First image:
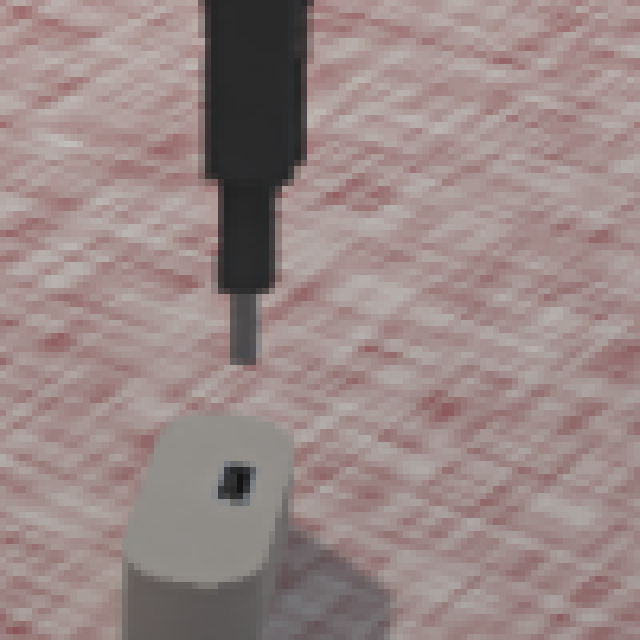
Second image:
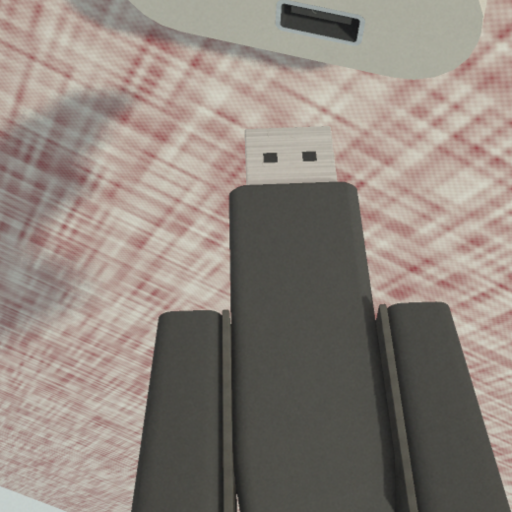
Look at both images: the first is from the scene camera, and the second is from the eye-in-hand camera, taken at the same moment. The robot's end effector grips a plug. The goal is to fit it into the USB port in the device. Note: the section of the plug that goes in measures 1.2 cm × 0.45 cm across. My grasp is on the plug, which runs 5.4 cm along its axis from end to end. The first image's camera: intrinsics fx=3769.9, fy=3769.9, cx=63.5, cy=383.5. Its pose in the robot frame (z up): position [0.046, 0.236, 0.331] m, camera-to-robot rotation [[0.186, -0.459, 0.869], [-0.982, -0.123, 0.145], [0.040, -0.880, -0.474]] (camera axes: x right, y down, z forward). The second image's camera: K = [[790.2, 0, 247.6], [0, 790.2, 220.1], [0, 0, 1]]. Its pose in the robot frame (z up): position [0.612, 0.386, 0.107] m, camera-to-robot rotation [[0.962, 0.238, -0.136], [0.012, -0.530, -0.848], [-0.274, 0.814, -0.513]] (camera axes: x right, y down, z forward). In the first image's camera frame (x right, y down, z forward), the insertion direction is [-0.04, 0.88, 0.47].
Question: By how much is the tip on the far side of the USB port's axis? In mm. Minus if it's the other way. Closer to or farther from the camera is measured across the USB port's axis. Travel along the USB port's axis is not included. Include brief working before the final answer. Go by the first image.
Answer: The first image: tip at (245, 358), USB port at (235, 483)
The second image: tip at (287, 137), USB port at (319, 22)
Let g be the gap along the axis, d the offset away from the first image's camera, and s the offset to the right in the first image
s ≈ 0.1 mm
In the first image it looks 20.7 mm out along the axis: 0.87 g + 0.49 d = 20.7
In the second image it looks 0.8 mm across the axis (right is positive): 0.97 d + 0.26 s = 0.8
Solving: g = 23.3 mm, d = 0.8 mm
Answer: 0.8

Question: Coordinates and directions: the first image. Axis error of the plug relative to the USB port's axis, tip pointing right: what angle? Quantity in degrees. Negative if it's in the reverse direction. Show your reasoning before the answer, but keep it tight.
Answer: Tip at (245, 358)
20 mm back along its center line: (247, 239)
If it were straight, that would be at (253, 251)
The difference has a component of 6.0 px left
At about 6.08 px/mm, that's 6.0 / 6.08 = 1.0 mm
Its tail end leans asin(1.0 / 20) = 3° that way, so its tip points right
Answer: 3

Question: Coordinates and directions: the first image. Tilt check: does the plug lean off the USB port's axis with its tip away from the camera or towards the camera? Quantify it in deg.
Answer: 18 deg towards

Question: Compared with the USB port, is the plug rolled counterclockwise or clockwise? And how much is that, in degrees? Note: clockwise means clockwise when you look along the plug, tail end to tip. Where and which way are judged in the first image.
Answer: 3 deg counterclockwise
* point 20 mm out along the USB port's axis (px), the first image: (243, 378)
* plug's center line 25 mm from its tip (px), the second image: (298, 287)
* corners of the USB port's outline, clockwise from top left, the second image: (281, 2), (360, 19), (356, 42), (280, 26)
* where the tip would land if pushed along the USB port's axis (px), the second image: (324, 23)
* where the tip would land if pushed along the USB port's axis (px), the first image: (236, 480)
